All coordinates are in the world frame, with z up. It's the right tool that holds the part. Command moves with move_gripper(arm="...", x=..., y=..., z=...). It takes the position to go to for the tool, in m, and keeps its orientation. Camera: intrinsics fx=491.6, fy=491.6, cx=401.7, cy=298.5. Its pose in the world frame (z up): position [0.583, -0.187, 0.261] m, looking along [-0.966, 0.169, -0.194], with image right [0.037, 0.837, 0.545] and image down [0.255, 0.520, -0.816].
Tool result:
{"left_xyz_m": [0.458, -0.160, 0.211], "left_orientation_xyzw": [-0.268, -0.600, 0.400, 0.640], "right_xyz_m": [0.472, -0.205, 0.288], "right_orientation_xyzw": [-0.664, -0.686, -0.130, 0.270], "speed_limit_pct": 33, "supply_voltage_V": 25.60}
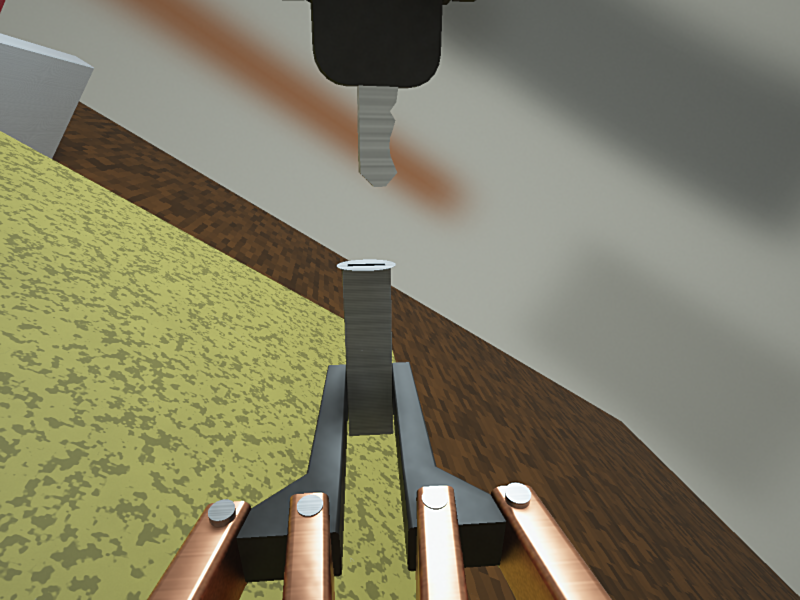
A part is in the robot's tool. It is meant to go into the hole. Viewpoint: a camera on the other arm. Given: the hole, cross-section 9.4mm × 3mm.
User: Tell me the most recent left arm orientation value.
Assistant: [-0.268, -0.600, 0.400, 0.640]
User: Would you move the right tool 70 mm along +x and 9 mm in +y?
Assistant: move_gripper(arm="right", x=0.542, y=-0.196, z=0.288)
